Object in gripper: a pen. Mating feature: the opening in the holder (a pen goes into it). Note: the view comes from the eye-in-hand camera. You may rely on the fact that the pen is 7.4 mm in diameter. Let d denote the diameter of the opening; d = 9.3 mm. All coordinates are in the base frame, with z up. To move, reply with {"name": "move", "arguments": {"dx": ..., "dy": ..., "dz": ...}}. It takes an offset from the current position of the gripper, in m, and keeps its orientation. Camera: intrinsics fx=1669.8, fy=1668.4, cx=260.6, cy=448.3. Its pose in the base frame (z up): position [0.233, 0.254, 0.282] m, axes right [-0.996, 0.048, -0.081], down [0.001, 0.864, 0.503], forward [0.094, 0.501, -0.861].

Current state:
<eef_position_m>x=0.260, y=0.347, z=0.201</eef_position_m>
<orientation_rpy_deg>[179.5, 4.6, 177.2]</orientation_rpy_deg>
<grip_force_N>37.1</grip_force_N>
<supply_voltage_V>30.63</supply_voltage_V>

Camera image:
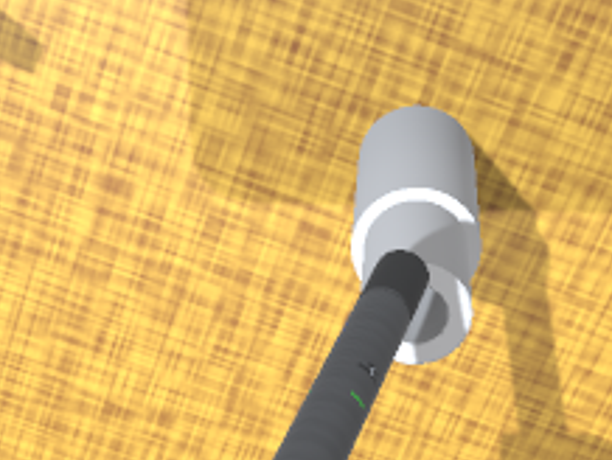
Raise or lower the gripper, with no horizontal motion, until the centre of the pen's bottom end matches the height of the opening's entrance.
{"name": "move", "arguments": {"dx": 0.000, "dy": 0.000, "dz": -0.012}}
